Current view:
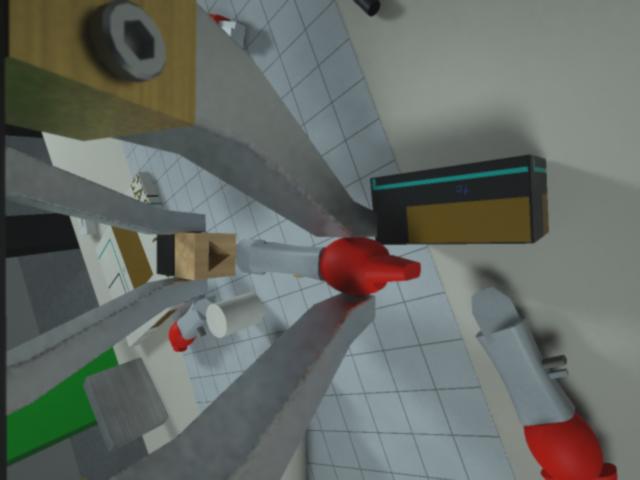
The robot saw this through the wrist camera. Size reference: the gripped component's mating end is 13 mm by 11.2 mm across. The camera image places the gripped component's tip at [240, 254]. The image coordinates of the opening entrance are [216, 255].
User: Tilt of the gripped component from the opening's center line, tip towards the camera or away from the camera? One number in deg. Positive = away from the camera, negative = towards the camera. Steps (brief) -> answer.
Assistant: Tip at [240, 254]
50 mm back along its center line: [349, 264]
If it were straight, that would be at [345, 262]
The difference has a component of 3.4 px away from the camera
At about 1.68 px/mm, that's 3.4 / 1.68 = 2.0 mm
Its back end leans asin(2.0 / 50) = 2° that way, so its tip points towards the camera
So: -2

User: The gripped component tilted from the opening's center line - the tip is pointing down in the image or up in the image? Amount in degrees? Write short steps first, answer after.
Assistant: Tip at [240, 254]
50 mm back along its center line: [349, 264]
If it were straight, that would be at [345, 262]
The difference has a component of 2.0 px down in the image
At about 3.16 px/mm, that's 2.0 / 3.16 = 0.6 mm
Its back end leans asin(0.6 / 50) = 1° that way, so its tip points up in the image
So: Up, 1 degree
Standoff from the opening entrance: 15.9 mm
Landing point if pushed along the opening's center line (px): [215, 252]
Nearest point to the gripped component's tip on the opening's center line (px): [241, 257]
